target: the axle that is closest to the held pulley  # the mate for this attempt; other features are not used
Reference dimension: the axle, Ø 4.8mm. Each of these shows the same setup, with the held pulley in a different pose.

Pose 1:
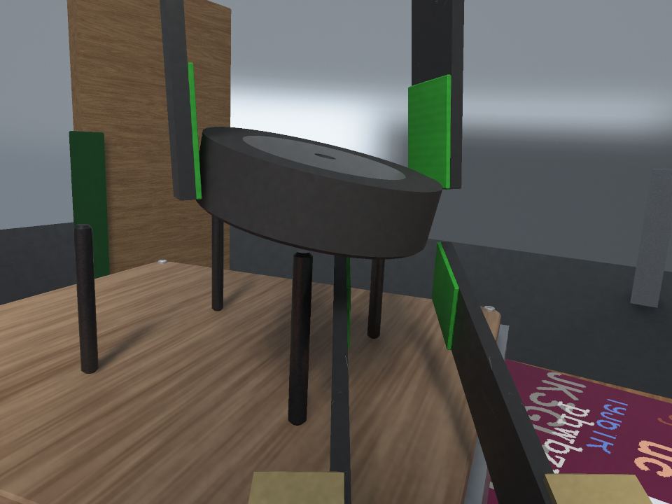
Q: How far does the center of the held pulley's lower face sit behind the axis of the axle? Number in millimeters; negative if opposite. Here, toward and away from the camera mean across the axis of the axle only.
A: 0.1
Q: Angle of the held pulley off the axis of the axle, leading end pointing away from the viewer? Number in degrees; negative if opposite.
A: 7
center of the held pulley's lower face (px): (311, 216)
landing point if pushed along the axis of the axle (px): (310, 251)

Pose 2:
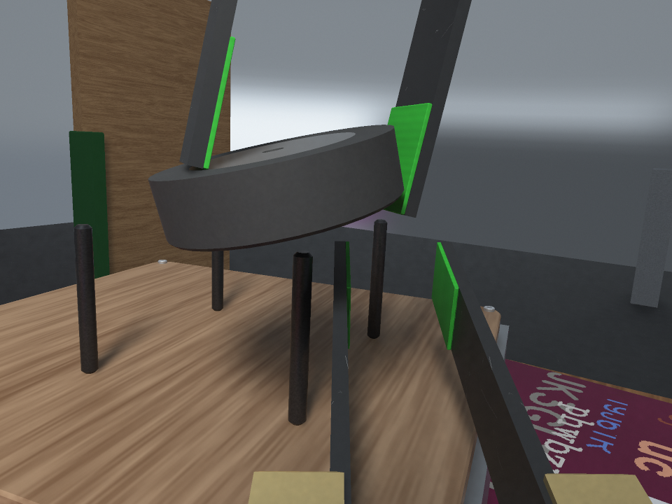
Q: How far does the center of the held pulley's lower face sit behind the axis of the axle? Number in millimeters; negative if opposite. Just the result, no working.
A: -1.4
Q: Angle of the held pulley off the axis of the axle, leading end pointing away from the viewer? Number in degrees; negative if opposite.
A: 5
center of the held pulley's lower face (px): (287, 211)
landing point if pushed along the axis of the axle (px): (285, 252)

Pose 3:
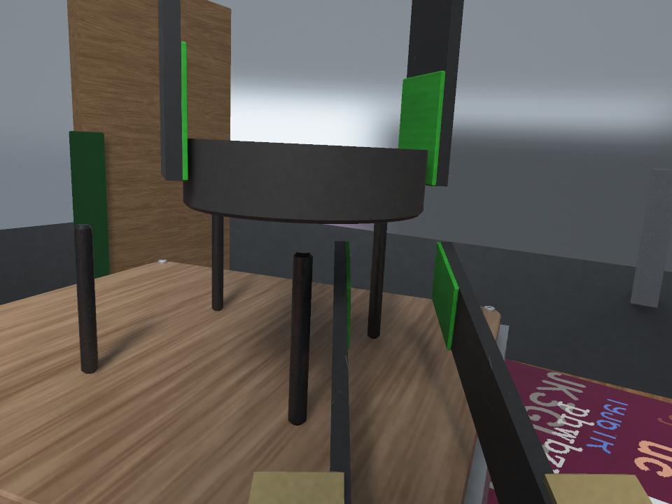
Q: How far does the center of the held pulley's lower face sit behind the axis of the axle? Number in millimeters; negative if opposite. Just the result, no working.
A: 0.0
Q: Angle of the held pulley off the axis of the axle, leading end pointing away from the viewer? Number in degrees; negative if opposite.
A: 0
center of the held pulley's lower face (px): (304, 206)
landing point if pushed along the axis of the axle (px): (303, 251)

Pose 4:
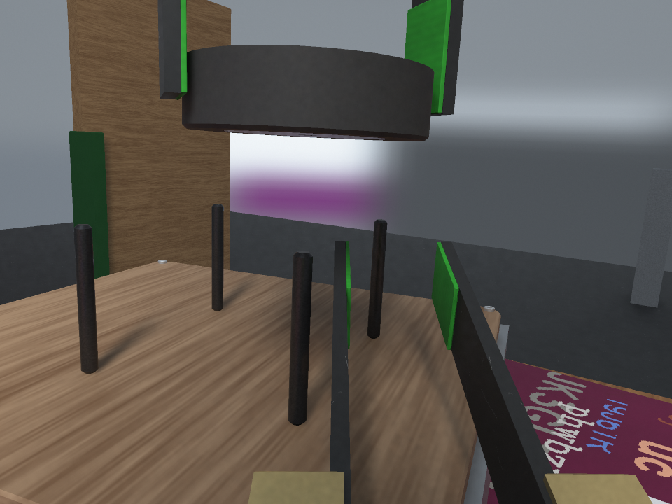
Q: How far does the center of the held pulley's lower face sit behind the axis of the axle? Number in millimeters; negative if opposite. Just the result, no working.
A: 0.0
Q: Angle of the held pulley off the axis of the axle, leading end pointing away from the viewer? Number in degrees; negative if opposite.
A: 0
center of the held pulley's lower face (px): (307, 135)
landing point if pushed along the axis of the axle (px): (303, 251)

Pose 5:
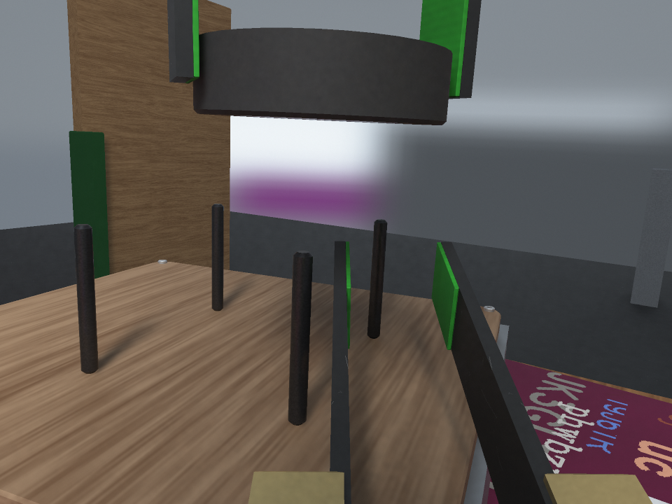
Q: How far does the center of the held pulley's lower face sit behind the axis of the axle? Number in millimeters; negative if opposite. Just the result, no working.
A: -2.5
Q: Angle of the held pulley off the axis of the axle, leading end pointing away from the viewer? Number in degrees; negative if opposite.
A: 2
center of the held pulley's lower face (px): (320, 119)
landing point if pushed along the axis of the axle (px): (315, 254)

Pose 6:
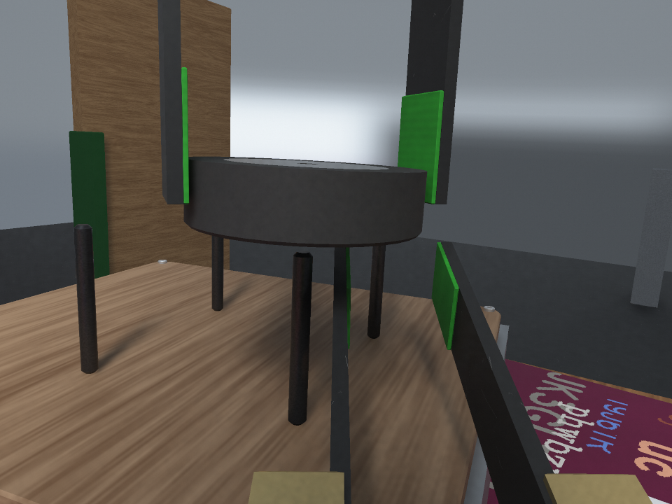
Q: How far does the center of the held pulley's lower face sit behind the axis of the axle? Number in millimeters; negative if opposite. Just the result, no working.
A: 0.0
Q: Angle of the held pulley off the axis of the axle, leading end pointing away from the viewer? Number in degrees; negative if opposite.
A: 0
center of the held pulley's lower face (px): (304, 225)
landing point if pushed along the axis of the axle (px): (303, 251)

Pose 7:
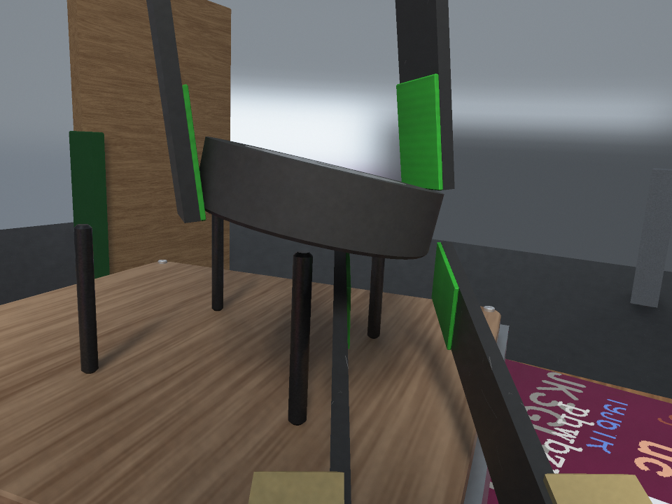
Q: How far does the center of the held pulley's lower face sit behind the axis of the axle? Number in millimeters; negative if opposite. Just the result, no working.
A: -1.3
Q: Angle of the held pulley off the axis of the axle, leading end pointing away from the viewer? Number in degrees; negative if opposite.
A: -1
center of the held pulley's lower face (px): (312, 225)
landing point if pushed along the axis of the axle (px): (311, 253)

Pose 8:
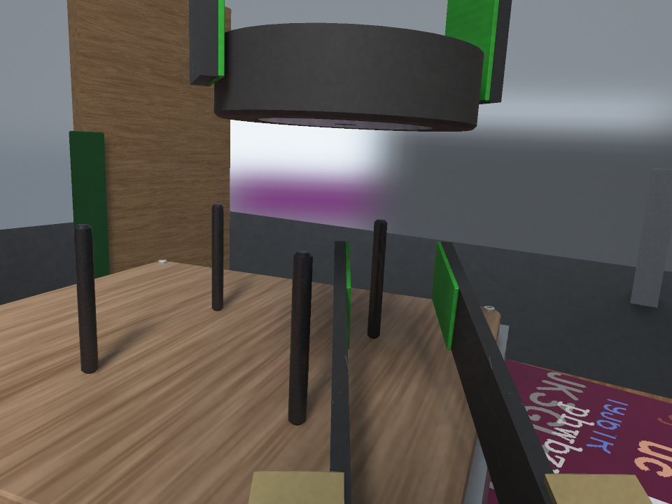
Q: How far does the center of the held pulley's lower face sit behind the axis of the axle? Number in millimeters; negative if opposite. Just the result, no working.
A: -7.1
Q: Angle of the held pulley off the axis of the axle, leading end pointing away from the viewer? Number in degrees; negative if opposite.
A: 0
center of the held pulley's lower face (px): (345, 124)
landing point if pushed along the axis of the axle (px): (338, 259)
